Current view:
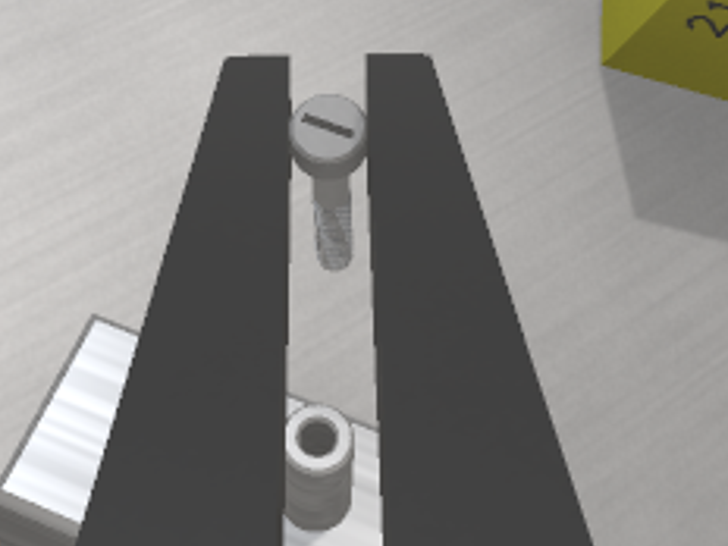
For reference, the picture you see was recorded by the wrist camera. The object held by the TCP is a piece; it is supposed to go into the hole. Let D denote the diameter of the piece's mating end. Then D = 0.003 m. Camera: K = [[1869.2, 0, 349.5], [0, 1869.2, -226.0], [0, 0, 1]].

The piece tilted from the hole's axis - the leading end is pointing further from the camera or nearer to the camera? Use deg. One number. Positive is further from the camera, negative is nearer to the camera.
5

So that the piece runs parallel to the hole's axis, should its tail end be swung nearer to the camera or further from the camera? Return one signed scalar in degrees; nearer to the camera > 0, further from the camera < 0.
-5

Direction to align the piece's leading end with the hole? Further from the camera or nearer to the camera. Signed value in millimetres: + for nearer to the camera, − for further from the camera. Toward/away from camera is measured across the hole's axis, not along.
0.6

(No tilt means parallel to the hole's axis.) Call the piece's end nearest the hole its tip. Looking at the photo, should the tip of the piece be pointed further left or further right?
It should be pointed further left.

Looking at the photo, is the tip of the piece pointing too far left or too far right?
It's pointing too far right.

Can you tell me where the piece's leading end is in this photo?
[334, 255]

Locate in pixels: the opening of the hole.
[317, 436]

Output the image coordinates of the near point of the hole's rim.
[316, 454]

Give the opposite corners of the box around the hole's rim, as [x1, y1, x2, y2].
[299, 419, 335, 454]

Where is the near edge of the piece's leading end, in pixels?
[334, 272]

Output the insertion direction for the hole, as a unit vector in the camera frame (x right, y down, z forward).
[-0.03, 0.71, 0.71]

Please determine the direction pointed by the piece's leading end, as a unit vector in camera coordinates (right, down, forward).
[0.02, 0.64, 0.77]

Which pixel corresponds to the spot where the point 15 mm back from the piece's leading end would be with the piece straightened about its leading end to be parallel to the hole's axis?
[338, 149]

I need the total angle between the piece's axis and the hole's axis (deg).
6
